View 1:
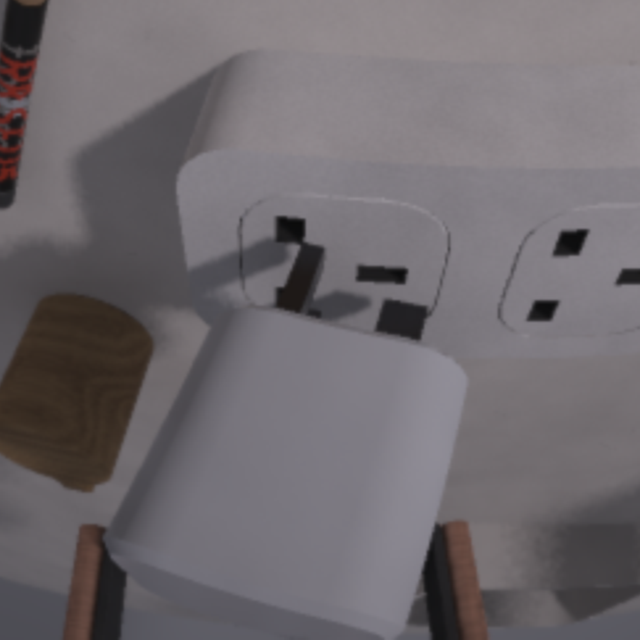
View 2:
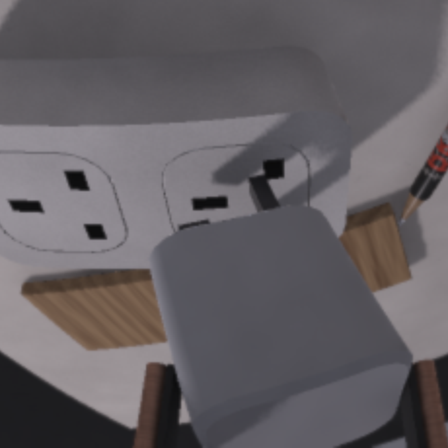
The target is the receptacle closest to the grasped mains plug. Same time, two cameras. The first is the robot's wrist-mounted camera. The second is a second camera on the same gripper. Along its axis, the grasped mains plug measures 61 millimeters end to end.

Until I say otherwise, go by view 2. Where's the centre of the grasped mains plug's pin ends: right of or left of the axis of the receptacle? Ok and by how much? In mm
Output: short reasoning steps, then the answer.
Tip at (222, 219), receptacle at (238, 200)
Gap along the axis ≈ 5.9 mm
Pushed straight in, it lands at (220, 203)
Its miss has a component of 18.2 px left
Scale that way ≈ 3.85 px/mm
Offset = 18.2 / 3.85 = 4.7 mm
So: 4.7 mm left
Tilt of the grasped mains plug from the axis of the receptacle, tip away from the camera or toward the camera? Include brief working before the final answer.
If it were straight, the grasped mains plug would be seen about 52° from end-on
It's seen about 49° from end-on
Its rear end leans 52 - 49 = 3° toward the camera, so its tip points away from the camera
So: away
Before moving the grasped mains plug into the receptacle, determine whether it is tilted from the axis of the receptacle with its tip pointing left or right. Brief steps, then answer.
Tip at (222, 219)
50 mm back along its center line: (290, 384)
If it were straight, that would be at (247, 396)
The difference has a component of 44.4 px right
At about 5.2 px/mm, that's 44.4 / 5.2 = 8.5 mm
Its rear end leans asin(8.5 / 50) = 10° that way, so its tip points left
So: left
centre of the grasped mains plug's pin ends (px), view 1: (364, 298)
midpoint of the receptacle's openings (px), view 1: (341, 271)
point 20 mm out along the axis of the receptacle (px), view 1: (329, 361)
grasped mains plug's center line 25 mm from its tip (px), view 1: (324, 417)
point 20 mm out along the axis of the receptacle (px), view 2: (248, 260)
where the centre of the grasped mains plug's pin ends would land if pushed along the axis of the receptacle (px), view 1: (366, 272)
